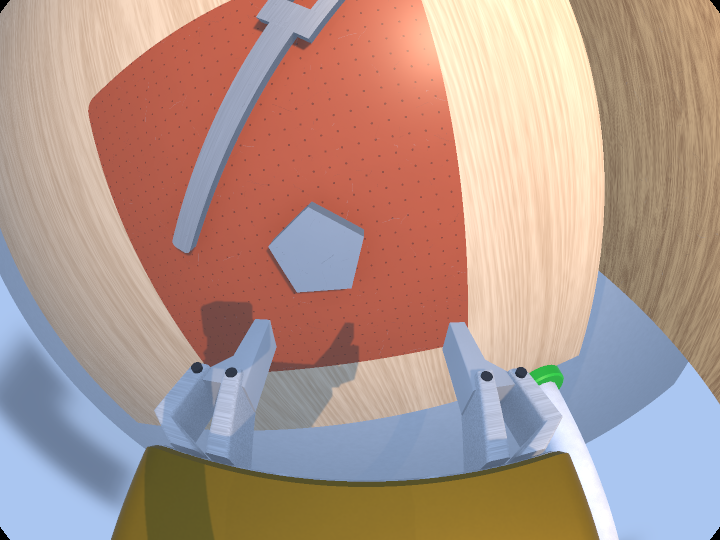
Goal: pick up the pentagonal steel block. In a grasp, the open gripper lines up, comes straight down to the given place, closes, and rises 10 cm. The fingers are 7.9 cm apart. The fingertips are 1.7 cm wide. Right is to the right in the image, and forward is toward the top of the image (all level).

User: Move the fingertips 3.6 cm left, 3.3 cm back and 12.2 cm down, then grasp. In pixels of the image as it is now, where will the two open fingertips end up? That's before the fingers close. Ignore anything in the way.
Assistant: (277, 268) and (364, 270)

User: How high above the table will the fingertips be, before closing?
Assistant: 1.1 cm

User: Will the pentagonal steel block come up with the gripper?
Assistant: Yes.
